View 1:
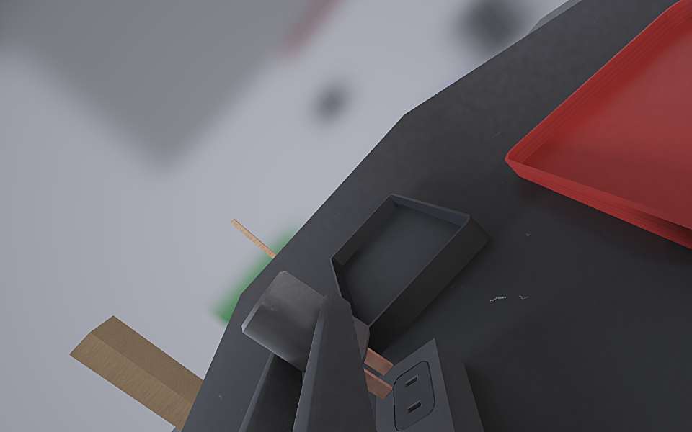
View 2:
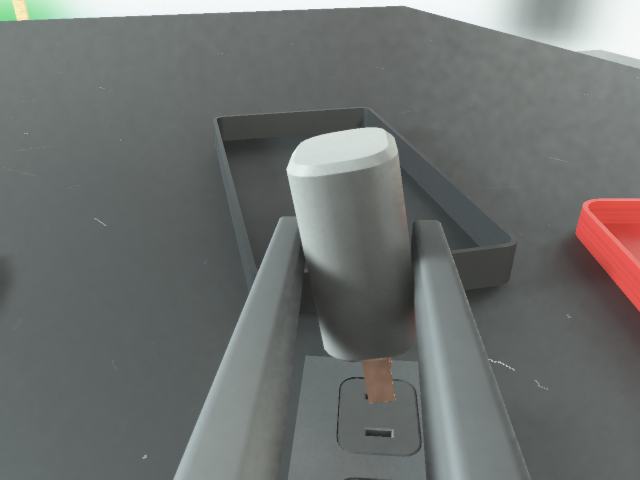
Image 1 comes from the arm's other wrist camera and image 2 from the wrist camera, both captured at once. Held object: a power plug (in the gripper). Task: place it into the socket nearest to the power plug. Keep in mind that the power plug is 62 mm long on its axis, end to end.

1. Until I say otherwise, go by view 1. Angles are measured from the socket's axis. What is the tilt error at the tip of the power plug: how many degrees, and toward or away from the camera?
10.7° toward the camera
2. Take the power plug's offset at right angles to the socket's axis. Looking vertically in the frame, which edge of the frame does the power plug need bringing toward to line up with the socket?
The top edge
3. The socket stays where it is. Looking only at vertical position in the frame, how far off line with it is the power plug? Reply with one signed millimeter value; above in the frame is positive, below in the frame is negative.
-2.3 mm
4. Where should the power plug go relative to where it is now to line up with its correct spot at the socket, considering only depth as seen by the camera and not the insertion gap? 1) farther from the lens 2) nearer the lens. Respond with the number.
1
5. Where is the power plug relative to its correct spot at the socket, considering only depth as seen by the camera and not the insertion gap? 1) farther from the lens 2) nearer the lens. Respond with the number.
2
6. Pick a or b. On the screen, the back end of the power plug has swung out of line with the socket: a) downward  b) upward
a
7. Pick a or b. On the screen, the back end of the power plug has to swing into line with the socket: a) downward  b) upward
b
